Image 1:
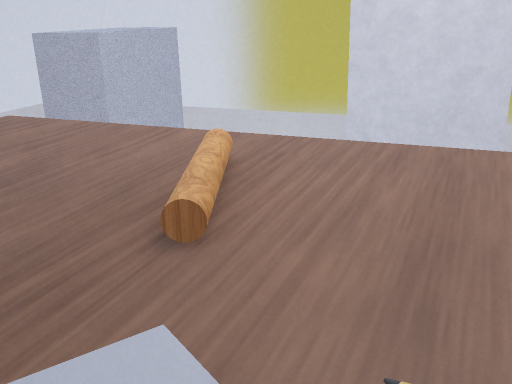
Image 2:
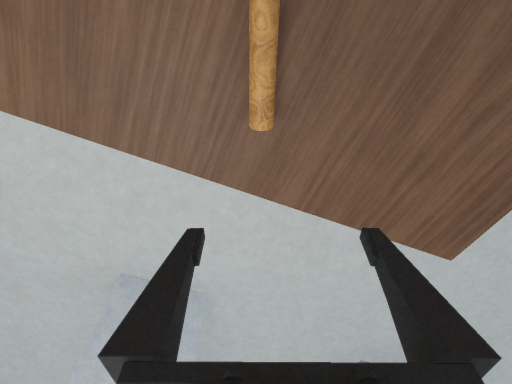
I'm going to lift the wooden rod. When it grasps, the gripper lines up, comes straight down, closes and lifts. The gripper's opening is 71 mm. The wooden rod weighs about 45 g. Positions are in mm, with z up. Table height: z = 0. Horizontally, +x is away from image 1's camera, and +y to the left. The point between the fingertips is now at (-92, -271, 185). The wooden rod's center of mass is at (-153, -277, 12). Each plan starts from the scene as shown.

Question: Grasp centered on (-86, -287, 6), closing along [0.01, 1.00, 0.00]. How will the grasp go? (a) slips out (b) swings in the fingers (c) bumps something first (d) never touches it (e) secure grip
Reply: e

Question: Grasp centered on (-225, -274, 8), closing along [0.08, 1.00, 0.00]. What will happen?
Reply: It's held firmly, and lifts cleanly.

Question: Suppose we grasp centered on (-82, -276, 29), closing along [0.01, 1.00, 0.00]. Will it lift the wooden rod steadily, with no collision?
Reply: No

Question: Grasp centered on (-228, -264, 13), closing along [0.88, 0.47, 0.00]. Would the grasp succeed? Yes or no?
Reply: No

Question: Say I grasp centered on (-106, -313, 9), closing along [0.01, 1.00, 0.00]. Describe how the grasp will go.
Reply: A finger hits the wooden rod on the way in.

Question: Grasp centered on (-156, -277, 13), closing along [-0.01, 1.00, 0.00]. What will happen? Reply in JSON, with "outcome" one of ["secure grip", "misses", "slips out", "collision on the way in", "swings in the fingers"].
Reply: {"outcome": "secure grip"}

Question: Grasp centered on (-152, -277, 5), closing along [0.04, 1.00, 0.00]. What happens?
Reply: It's held firmly, and lifts cleanly.

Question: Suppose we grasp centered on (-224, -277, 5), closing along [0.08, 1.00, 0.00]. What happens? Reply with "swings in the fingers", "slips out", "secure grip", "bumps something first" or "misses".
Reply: secure grip

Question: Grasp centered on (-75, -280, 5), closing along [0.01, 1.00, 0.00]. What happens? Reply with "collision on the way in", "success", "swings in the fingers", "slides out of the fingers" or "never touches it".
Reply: success

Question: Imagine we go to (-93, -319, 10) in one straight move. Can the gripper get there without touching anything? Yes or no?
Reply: No
